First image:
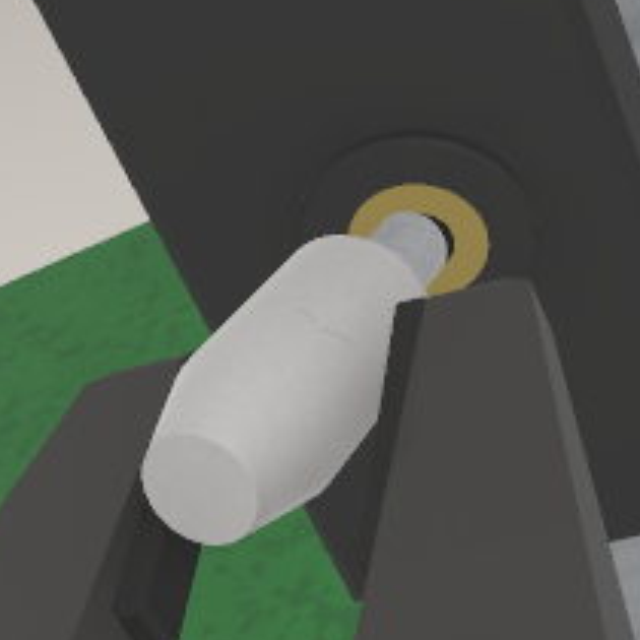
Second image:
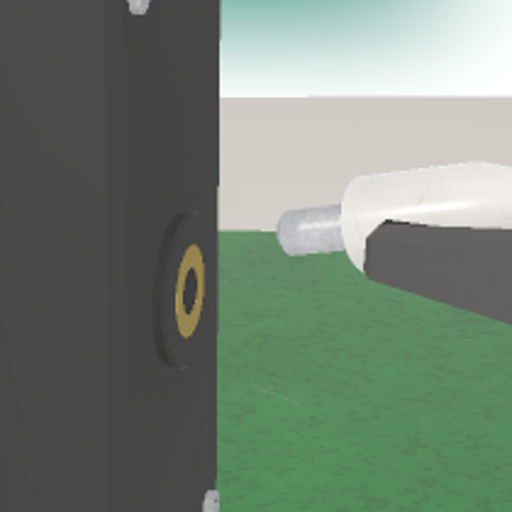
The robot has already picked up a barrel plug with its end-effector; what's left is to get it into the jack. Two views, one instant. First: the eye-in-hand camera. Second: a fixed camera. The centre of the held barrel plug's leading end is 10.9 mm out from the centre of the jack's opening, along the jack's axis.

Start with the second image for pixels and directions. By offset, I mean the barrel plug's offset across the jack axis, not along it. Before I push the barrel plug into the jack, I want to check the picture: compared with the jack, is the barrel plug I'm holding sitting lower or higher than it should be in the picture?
higher
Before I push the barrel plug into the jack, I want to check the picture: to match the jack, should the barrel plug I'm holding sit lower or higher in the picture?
lower
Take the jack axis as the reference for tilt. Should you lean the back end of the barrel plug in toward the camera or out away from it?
away
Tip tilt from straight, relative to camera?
18° away from the camera.
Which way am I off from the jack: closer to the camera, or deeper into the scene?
Deeper into the scene.
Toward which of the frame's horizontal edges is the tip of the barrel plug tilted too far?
Toward the bottom edge
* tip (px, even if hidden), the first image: (416, 240)
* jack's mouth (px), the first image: (418, 242)
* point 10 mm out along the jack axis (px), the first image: (409, 319)
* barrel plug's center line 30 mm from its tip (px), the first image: (224, 461)
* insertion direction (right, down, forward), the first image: [0.00, -0.50, 0.86]
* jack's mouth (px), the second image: (189, 291)
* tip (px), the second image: (284, 233)
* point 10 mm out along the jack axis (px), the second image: (269, 298)
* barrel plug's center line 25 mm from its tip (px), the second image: (474, 212)
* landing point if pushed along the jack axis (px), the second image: (198, 226)
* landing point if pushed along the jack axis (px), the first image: (426, 160)
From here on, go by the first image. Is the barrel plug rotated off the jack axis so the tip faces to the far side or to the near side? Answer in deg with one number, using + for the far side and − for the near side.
6
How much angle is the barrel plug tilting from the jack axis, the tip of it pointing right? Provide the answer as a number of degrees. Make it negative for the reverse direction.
19
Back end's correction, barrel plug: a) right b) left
a
